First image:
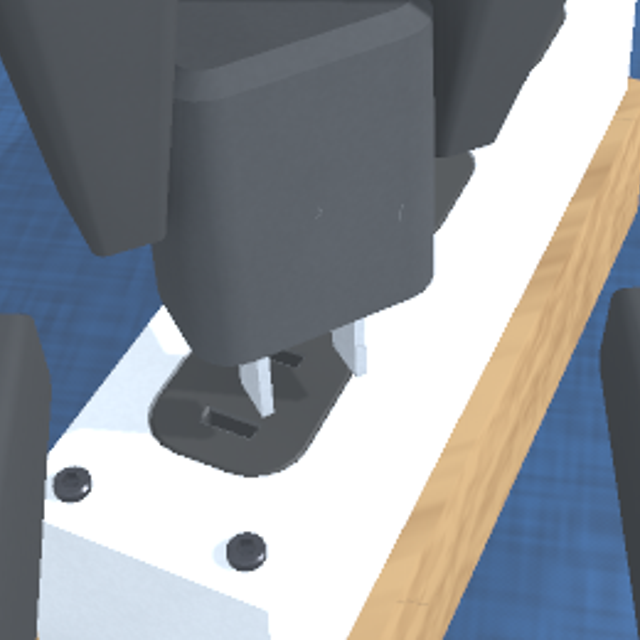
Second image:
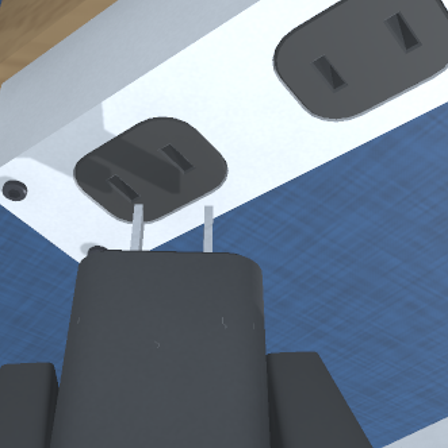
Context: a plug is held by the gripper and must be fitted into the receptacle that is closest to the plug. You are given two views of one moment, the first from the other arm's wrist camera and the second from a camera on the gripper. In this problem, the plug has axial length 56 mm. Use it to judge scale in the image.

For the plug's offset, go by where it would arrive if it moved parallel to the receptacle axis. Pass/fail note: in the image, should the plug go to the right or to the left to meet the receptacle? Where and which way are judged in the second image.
To the left

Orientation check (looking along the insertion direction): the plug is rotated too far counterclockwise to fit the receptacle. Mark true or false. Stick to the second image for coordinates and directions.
False

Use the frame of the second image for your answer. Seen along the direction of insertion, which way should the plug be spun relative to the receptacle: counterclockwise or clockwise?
It should be spun counterclockwise.

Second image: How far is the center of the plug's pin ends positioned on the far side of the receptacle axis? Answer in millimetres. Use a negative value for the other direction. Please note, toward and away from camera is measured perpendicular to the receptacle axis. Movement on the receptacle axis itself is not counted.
5.7

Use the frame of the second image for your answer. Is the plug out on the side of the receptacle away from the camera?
Yes

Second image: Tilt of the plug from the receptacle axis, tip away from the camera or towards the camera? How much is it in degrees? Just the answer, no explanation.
0°

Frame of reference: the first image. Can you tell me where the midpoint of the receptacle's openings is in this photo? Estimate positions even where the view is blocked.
(253, 386)

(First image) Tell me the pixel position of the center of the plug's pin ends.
(304, 380)

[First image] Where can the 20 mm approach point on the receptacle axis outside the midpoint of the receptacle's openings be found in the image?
(243, 270)

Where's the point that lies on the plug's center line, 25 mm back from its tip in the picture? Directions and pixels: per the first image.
(292, 227)

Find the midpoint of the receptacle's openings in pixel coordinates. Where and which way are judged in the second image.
(149, 174)

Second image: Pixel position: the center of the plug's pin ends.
(173, 215)

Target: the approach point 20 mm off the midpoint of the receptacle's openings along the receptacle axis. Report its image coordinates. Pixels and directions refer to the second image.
(144, 258)

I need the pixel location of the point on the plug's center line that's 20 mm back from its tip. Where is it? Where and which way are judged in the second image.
(169, 302)

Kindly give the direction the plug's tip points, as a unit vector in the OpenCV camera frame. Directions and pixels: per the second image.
[0.05, -0.74, 0.67]

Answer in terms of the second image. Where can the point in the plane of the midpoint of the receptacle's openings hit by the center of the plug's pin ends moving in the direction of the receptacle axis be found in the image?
(174, 197)

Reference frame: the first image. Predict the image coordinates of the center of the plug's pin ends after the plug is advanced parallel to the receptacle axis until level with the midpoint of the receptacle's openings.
(305, 405)
